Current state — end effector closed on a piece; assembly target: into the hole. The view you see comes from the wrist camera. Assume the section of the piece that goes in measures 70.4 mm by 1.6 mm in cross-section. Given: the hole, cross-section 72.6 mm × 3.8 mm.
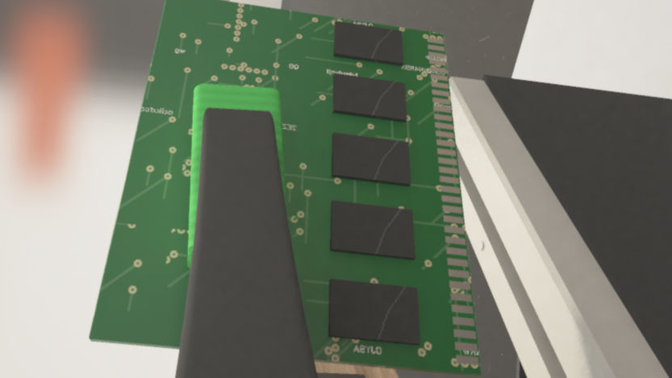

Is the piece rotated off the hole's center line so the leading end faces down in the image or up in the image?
Down
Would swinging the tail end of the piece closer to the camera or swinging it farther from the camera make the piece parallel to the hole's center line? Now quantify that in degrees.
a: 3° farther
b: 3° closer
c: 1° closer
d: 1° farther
b
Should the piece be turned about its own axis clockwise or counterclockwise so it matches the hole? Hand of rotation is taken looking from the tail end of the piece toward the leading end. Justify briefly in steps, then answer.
Across its leading end, its midline runs from (443, 41) to (479, 366)
Matched to the hole, that would run from (424, 83) to (514, 334)
So it's rolled about 21° clockwise
Answer: Counterclockwise
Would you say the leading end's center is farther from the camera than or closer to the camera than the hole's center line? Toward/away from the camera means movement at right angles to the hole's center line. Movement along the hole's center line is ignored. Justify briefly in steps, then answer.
Leading end at (458, 177), hole at (490, 230)
Gap along the axis ≈ 13.2 mm
Pushed straight in, it lands at (522, 184)
Its miss has a component of 28.8 px closer to the camera
Scale that way ≈ 2.74 px/mm
Offset = 28.8 / 2.74 = 10.5 mm
Answer: Closer
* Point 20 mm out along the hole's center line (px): (399, 222)
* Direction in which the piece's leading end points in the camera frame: [0.99, 0.12, 0.10]
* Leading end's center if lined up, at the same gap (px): (431, 225)
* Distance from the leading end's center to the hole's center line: 14.4 mm
